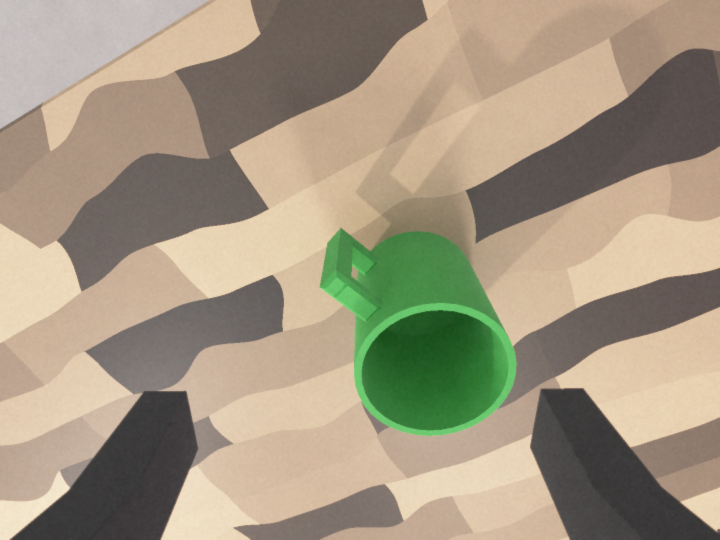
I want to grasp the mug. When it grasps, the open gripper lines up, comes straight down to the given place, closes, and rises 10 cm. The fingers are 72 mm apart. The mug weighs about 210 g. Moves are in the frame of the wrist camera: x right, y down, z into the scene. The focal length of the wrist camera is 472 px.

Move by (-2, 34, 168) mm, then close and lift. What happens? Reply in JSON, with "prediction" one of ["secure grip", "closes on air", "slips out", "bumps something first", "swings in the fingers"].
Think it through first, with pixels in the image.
Open fingertips: (294, 386) and (421, 385)
Their height above the table: 54 mm
Way in: a finger hits the mug at (441, 434).
Answer: {"prediction": "bumps something first"}
